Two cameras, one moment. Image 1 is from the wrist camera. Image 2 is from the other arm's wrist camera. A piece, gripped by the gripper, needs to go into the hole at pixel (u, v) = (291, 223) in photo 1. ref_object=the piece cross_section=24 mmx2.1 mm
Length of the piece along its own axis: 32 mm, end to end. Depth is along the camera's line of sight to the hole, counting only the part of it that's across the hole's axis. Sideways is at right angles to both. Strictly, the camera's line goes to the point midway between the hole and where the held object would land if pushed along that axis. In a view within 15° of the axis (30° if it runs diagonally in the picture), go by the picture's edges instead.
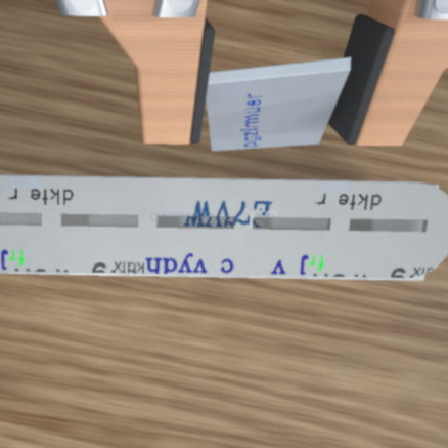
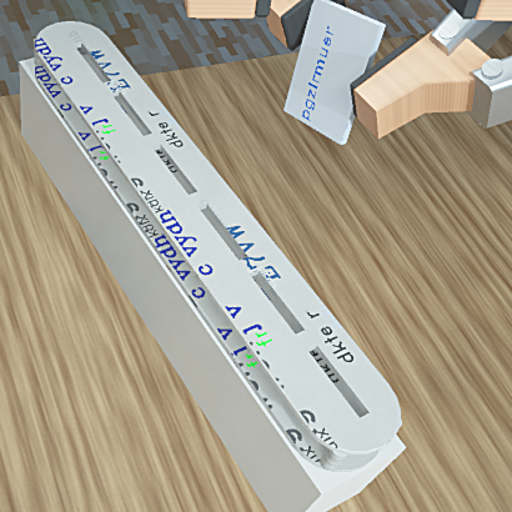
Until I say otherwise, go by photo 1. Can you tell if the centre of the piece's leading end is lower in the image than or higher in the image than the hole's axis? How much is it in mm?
higher, 22.9 mm
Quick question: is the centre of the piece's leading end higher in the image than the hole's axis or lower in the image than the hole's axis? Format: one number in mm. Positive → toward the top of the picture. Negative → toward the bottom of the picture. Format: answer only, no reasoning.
22.9
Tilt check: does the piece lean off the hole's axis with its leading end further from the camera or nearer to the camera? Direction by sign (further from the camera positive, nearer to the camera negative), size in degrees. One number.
11
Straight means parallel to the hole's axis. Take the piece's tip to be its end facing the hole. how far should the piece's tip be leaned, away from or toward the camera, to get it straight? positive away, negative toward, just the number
-11°
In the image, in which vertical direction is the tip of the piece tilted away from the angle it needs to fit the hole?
Down
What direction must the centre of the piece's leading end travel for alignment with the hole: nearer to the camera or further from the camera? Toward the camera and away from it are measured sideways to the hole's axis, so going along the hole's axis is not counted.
further
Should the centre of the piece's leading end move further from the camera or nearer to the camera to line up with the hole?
further
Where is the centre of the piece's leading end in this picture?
(264, 143)
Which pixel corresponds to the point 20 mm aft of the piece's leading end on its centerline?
(270, 103)
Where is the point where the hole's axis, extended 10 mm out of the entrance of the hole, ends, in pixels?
(303, 222)
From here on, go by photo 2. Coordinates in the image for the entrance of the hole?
(276, 301)
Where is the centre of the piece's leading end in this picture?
(313, 126)
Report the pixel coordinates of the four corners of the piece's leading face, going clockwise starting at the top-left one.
(283, 110), (288, 110), (345, 144), (340, 145)
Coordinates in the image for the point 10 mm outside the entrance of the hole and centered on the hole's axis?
(285, 282)
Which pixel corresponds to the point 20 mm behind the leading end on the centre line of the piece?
(334, 56)
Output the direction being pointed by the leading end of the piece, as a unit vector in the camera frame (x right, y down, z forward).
[-0.11, 0.77, 0.63]
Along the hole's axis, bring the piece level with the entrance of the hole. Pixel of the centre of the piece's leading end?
(270, 231)
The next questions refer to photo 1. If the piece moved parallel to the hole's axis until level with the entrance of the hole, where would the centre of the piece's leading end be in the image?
(219, 173)
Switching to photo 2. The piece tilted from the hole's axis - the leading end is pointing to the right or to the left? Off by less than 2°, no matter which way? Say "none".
right
